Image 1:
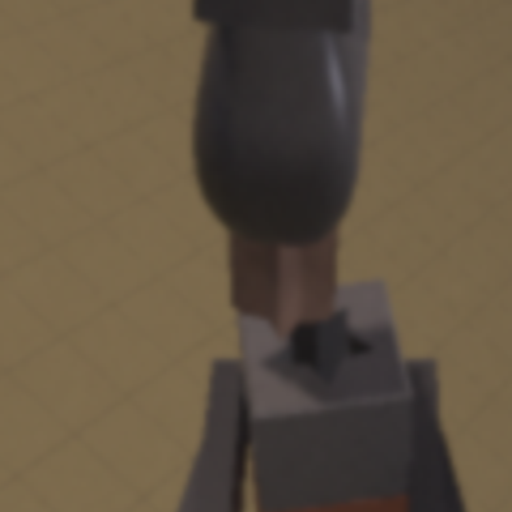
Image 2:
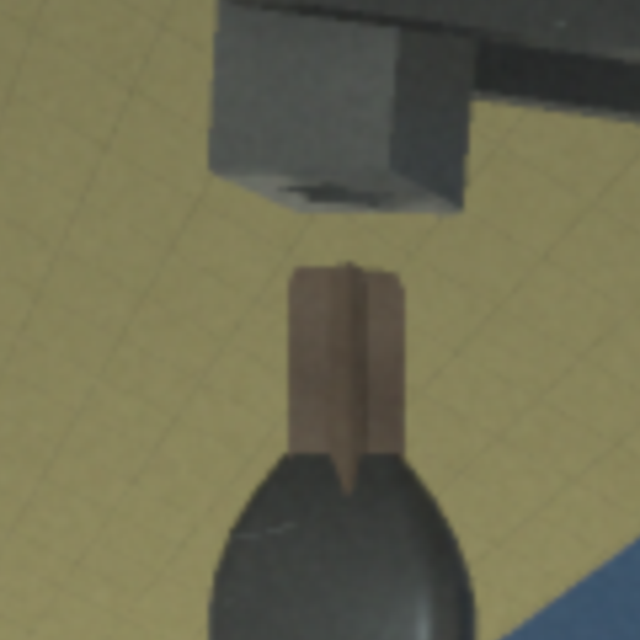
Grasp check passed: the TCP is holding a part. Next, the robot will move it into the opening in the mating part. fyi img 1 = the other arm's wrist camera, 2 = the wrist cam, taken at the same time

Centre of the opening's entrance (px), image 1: (321, 343)
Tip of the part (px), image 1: (284, 305)
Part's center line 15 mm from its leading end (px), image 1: (284, 178)
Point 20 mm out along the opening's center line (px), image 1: (314, 161)
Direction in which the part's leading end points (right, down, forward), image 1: [-0.05, 0.58, 0.81]
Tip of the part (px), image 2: (344, 273)
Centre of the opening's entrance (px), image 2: (338, 195)
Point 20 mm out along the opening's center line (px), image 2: (317, 496)
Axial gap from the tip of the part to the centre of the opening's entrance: 4.6 mm
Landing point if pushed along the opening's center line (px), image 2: (349, 204)
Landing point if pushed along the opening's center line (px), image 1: (286, 343)
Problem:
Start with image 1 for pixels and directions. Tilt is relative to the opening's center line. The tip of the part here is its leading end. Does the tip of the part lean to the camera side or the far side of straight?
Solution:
It leans to the far side, by 5°.
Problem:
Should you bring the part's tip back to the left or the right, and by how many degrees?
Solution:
The right, 2°
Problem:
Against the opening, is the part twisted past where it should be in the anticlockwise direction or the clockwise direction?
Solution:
clockwise
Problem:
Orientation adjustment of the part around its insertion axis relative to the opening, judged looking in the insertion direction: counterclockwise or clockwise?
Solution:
counterclockwise
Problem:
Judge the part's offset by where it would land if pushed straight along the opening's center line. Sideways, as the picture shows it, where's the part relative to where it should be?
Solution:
Too far left
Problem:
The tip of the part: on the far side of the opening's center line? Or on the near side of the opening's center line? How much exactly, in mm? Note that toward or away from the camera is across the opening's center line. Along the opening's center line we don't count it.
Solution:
0.2 mm to the far side
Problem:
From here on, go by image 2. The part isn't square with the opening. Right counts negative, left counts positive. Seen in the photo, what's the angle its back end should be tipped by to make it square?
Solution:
4°
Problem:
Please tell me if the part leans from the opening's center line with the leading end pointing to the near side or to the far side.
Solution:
Far side
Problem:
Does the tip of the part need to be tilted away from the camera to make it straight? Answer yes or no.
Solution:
no
